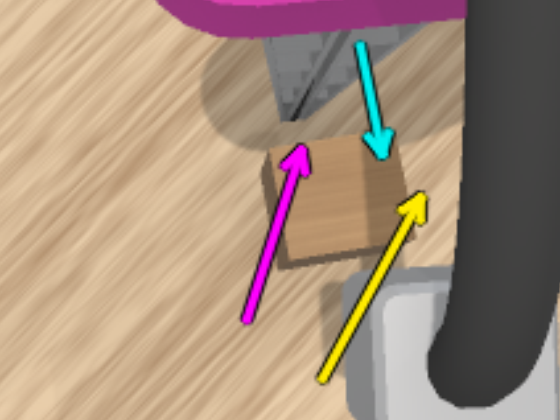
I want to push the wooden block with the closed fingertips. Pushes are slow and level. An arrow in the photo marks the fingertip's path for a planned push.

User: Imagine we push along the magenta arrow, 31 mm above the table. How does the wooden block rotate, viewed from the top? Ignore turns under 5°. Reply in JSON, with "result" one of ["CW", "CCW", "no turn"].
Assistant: {"result": "CW"}
